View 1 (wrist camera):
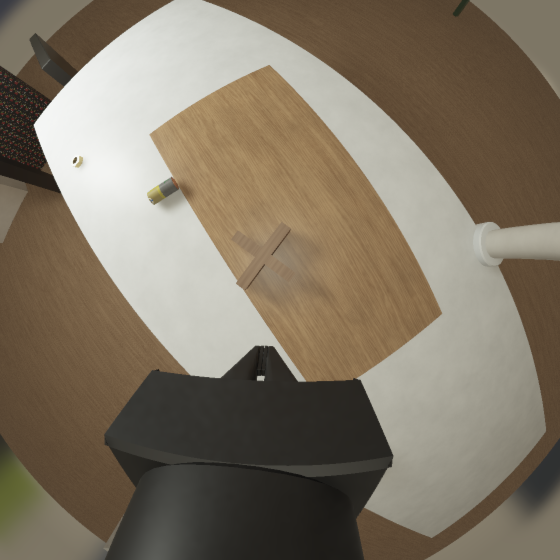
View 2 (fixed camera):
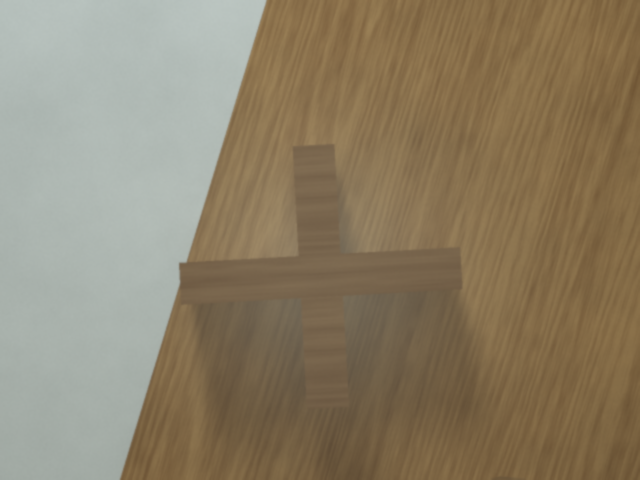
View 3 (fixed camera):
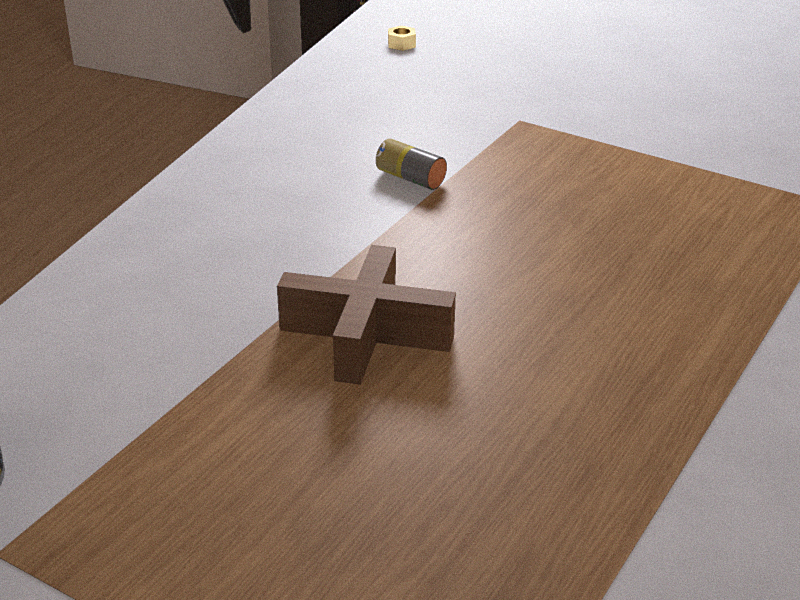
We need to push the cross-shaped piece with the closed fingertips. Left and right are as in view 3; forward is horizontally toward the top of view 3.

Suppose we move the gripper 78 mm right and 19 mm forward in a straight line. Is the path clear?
Yes.
